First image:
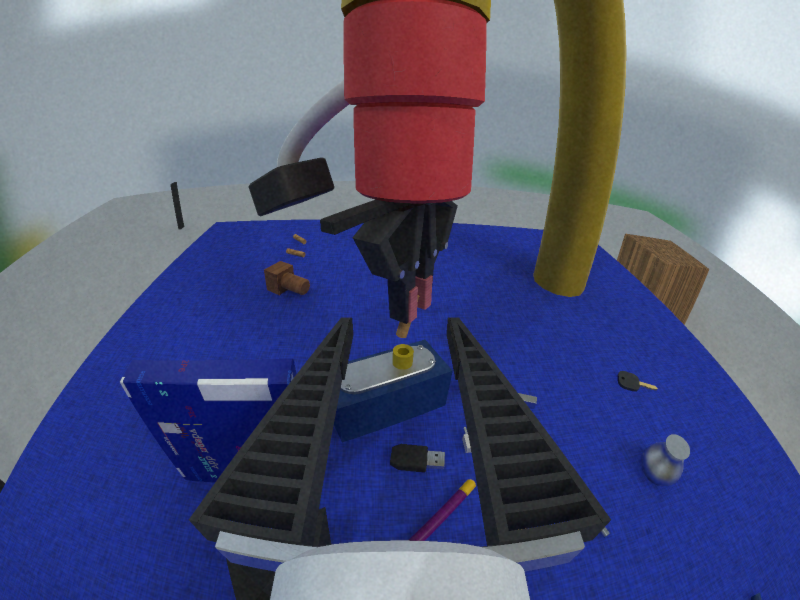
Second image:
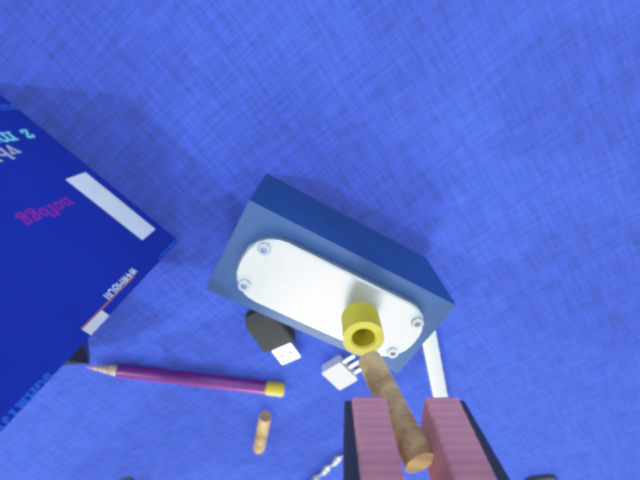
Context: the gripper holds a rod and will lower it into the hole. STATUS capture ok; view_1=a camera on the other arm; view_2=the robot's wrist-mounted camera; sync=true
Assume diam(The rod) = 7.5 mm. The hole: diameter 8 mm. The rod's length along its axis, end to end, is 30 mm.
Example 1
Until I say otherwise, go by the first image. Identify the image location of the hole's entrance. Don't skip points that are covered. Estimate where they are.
[403, 350]
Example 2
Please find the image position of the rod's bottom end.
[401, 335]
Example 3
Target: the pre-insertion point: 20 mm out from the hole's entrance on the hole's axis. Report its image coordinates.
[405, 327]
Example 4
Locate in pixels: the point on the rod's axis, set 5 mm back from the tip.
[403, 328]
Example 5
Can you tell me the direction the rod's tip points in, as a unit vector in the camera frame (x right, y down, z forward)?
[-0.26, 0.89, 0.37]
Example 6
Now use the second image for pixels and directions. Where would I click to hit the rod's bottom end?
[369, 359]
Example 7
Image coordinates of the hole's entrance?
[363, 338]
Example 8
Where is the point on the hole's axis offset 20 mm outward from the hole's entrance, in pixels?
[372, 387]
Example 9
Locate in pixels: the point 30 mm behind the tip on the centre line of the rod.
[420, 462]
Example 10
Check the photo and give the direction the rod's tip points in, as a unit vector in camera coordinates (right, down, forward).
[-0.26, -0.46, 0.85]
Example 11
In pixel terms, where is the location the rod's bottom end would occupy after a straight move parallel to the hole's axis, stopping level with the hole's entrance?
[364, 332]
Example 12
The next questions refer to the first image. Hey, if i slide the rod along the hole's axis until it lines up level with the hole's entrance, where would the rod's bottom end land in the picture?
[400, 349]
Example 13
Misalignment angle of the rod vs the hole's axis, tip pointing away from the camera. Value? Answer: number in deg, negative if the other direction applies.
-10
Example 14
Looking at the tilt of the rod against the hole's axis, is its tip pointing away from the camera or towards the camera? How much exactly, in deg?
towards, 10°
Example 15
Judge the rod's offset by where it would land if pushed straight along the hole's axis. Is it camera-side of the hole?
No.
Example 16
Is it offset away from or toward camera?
Away
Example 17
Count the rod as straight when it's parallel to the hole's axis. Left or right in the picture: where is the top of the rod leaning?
Right
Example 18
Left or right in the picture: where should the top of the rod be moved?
Left
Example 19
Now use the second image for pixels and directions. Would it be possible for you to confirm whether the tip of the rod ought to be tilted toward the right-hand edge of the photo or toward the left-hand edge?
It ought to be tilted toward the right-hand edge.
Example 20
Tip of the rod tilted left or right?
Left
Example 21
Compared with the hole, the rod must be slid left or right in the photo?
Left
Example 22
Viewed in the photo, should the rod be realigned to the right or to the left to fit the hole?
Left
